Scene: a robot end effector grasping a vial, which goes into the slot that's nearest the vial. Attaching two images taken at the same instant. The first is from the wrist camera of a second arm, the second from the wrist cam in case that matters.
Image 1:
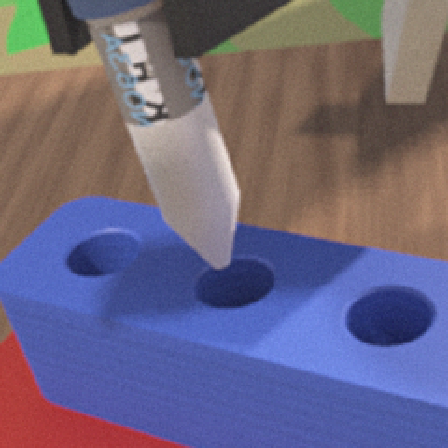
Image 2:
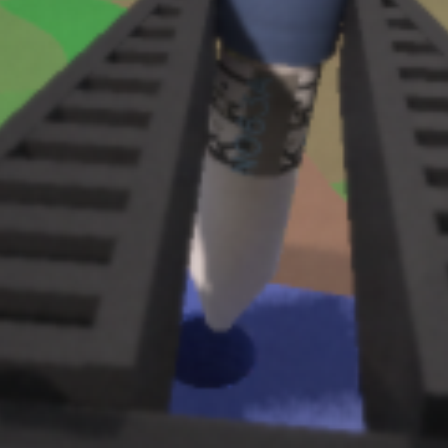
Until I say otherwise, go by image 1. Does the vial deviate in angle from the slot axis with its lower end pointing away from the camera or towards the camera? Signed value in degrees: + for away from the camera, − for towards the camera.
-3
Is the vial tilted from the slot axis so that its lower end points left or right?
Right
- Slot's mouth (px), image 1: (234, 280)
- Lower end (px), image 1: (221, 262)
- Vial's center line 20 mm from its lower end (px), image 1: (186, 162)
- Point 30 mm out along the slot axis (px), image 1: (203, 128)
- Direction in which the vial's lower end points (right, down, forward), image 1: [0.26, 0.70, 0.67]
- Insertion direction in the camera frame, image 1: [0.14, 0.69, 0.71]
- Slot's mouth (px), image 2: (207, 347)
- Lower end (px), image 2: (218, 323)
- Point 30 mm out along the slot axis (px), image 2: (212, 178)
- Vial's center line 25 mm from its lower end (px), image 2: (246, 181)
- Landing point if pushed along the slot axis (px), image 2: (218, 345)
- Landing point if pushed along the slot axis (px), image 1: (225, 282)
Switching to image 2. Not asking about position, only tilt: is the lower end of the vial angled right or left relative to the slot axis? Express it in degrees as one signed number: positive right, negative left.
-7
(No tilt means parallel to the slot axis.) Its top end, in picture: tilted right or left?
right
